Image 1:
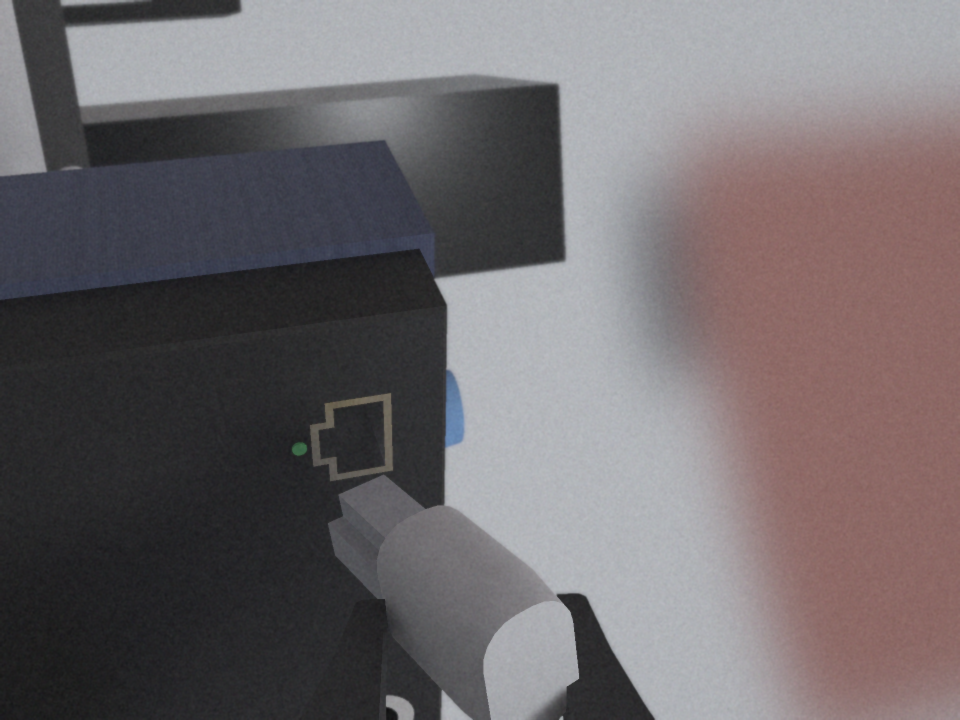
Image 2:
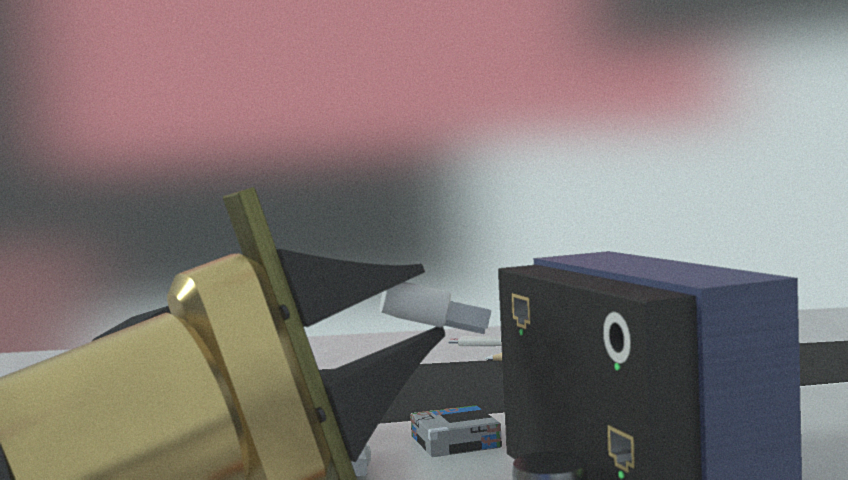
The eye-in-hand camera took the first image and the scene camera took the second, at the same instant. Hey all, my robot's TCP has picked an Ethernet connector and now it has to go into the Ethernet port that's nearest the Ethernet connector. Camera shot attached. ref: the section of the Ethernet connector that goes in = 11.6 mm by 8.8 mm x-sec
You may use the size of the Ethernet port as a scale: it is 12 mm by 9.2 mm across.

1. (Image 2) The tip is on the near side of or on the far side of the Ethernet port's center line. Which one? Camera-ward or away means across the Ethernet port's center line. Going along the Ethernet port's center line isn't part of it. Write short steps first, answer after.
Image 2: tip at (486, 318), Ethernet port at (520, 308)
Image 1: tip at (368, 521), Ethernet port at (359, 437)
Let g be the gap along the axis, d the offset away from image 2's camera, and s the offset downward in image 2
s ≈ 2.2 mm
In image 2 it looks 12.2 mm out along the axis: 0.91 g + 0.41 d = 12.2
In image 1 it looks 10.6 mm out along the axis: 0.66 g - 0.75 d - 0.01 s = 10.6
Solving: g = 14.2 mm, d = -1.7 mm
Answer: Near side

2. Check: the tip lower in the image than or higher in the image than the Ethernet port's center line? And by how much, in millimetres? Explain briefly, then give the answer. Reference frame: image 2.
Tip at (486, 318), Ethernet port at (520, 308)
Gap along the axis ≈ 14.1 mm
Pushed straight in, it lands at (523, 314)
Its miss has a component of 6.2 px toward the bottom of the picture
Scale that way ≈ 2.84 px/mm
Offset = 6.2 / 2.84 = 2.2 mm
Answer: Lower, 2.2 mm

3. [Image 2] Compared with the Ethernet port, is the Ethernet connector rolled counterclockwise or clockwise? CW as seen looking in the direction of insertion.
Counterclockwise

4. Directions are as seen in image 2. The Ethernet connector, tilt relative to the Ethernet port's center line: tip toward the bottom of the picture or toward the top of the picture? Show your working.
Tip at (486, 318)
30 mm back along its center line: (402, 300)
If it were straight, that would be at (404, 327)
The difference has a component of 28.0 px toward the top of the picture
At about 2.94 px/mm, that's 28.0 / 2.94 = 9.5 mm
Its back end leans asin(9.5 / 30) = 18° that way, so its tip points toward the bottom of the picture
Answer: Down

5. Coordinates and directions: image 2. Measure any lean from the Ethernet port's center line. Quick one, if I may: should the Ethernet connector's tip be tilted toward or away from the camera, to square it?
Away

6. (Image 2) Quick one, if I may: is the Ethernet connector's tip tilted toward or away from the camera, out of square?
Toward
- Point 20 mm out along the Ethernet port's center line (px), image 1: (391, 538)
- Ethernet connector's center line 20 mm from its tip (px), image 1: (448, 595)
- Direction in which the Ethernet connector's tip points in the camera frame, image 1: [-0.54, -0.31, 0.78]
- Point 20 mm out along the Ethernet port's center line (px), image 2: (468, 314)
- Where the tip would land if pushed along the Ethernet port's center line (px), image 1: (347, 451)

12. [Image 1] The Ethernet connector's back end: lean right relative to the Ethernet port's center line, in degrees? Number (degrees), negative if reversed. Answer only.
19

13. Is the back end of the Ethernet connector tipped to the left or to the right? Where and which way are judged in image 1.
right

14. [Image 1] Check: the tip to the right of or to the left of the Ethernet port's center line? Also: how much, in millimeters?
Left, 2.2 mm

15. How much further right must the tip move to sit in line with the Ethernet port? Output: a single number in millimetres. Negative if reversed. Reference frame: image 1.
2.2
